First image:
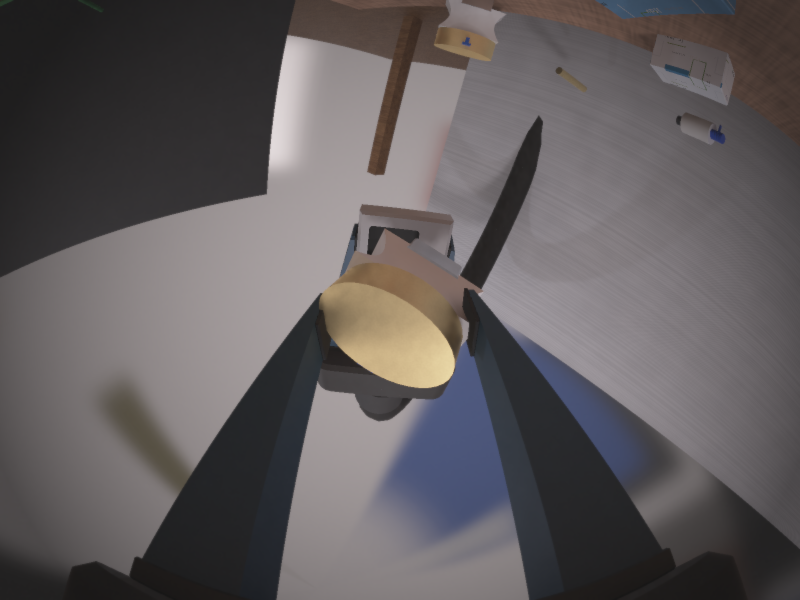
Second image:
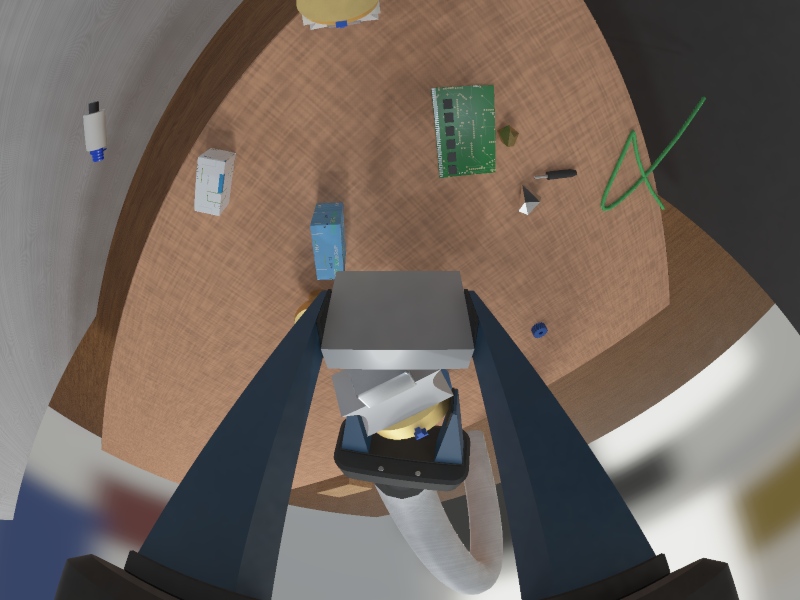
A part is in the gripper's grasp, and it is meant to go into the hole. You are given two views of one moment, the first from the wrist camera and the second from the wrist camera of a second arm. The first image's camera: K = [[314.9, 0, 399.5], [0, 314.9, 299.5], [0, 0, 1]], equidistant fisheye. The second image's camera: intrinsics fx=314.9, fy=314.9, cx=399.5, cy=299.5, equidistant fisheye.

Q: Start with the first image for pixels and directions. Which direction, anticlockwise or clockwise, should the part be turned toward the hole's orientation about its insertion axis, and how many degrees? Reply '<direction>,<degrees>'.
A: anticlockwise,20
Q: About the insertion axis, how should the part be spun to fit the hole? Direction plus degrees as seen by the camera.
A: CCW 20°
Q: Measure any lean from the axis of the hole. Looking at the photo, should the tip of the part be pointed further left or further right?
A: It should be pointed further left.
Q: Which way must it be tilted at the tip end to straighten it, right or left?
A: left
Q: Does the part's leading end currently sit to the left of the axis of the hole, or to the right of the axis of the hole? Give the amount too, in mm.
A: 18.9 mm right
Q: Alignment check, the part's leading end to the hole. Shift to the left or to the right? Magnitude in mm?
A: 18.9 mm left
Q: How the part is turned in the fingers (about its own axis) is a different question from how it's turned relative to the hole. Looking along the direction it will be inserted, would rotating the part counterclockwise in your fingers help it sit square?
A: Yes
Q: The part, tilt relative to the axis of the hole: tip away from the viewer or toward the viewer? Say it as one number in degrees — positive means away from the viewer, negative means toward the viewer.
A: 4
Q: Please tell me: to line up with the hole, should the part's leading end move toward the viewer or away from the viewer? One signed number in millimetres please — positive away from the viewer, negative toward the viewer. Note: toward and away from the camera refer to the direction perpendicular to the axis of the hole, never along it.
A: -2.8
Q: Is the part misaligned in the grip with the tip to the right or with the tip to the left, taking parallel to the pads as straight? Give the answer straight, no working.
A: Right
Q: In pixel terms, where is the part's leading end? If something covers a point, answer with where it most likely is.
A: [426, 272]
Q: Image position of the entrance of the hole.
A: [391, 251]
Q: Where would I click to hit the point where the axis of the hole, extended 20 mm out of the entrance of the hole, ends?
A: [391, 265]
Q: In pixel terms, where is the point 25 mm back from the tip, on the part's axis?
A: [413, 292]
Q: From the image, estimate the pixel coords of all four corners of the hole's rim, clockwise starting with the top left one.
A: [369, 225], [419, 231], [412, 275], [365, 270]
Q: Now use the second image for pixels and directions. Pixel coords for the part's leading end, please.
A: [373, 362]
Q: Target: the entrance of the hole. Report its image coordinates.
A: [412, 333]
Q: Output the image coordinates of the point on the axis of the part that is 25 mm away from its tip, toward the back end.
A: [390, 384]
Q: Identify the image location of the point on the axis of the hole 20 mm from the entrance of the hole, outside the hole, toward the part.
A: [411, 358]
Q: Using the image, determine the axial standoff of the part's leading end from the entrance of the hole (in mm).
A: 26.5
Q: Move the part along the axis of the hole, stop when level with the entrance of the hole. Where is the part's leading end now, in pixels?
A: [369, 331]
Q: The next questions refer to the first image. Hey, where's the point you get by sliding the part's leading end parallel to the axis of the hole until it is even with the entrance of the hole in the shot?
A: [422, 252]
